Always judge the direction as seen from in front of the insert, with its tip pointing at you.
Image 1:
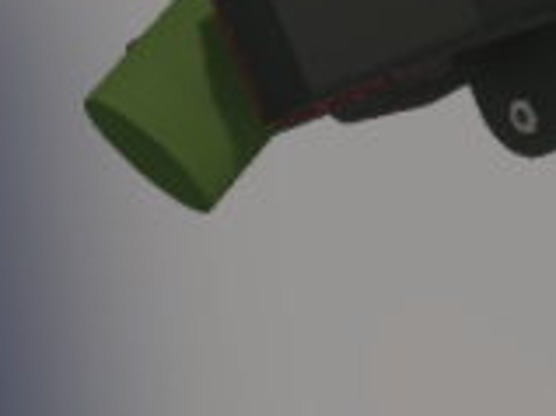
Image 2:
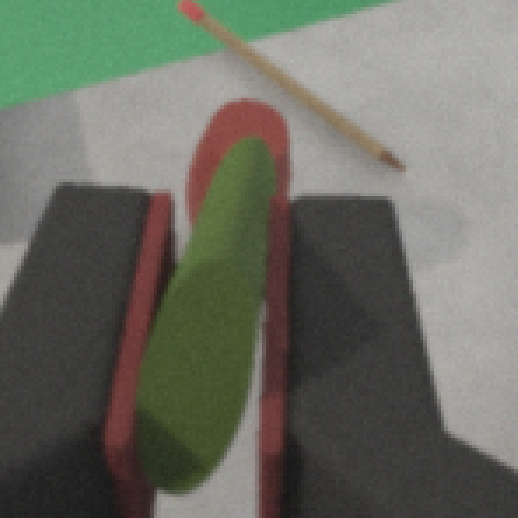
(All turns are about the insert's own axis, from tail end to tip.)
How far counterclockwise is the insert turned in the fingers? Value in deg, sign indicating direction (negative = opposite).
11

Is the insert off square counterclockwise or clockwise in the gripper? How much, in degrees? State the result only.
11 deg counterclockwise
